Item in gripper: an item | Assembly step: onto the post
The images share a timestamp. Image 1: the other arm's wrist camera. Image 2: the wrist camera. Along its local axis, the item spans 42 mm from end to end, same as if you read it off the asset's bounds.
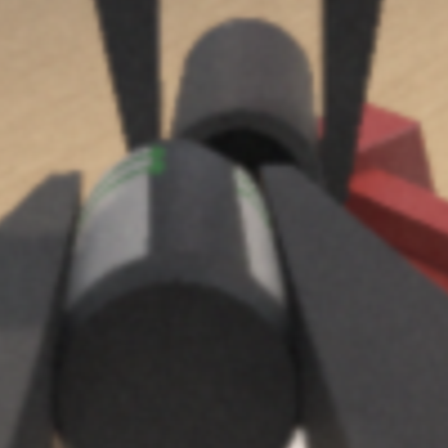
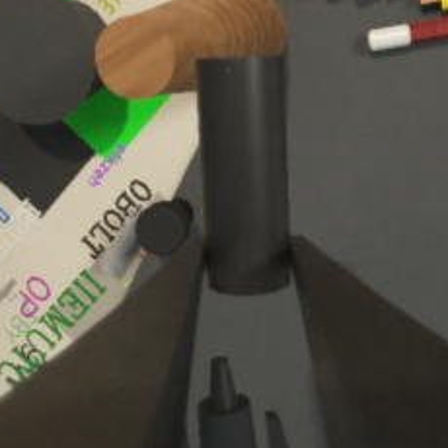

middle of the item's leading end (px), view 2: x=248, y=282
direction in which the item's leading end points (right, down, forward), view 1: [-0.05, 0.20, -0.98]
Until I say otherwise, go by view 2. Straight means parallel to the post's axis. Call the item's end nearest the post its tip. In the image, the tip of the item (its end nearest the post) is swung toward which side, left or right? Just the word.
left
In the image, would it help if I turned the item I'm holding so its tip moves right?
Yes
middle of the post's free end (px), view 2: x=218, y=359
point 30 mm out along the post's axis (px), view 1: x=170, y=100
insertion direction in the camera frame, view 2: [0.10, 0.99, 0.09]
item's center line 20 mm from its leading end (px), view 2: x=244, y=177
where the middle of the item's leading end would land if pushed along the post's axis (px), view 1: x=247, y=224
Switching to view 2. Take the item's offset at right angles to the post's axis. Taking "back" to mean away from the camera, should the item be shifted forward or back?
forward
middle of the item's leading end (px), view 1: x=241, y=188
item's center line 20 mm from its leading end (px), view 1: x=244, y=132
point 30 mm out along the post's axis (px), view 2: x=201, y=197
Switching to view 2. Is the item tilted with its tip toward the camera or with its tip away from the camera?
It's tilted 3.1° with its tip away from the camera.
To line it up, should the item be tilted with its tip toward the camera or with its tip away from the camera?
Tilt it 3.1° with its tip toward the camera.
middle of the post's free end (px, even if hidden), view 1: x=172, y=169
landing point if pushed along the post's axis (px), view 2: x=254, y=346
